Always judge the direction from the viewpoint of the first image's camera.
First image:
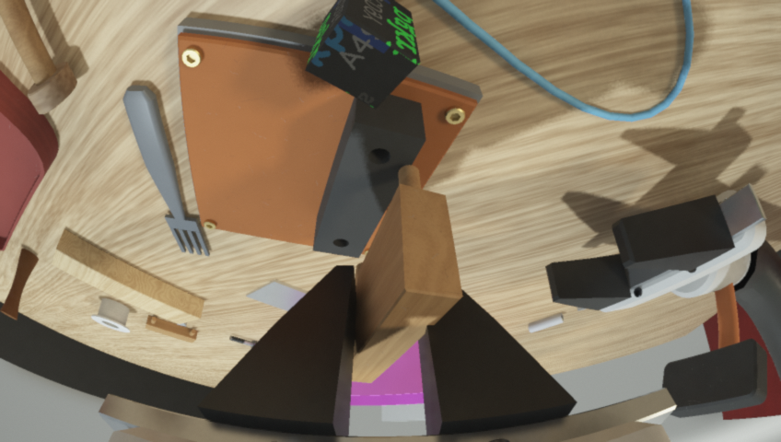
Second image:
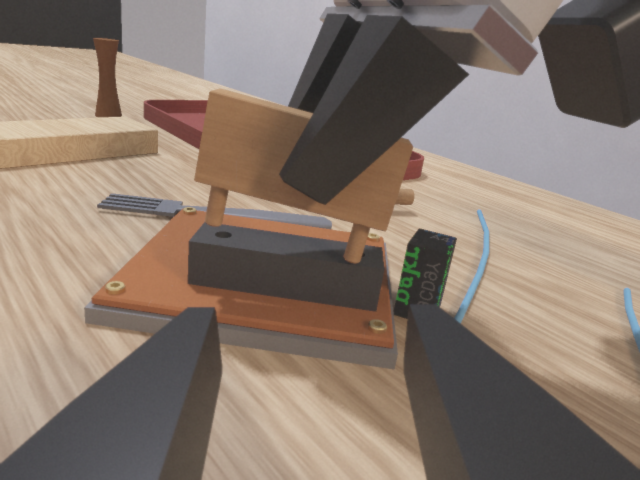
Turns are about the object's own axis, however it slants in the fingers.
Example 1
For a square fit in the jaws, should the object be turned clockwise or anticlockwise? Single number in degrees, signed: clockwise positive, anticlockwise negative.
-18.2
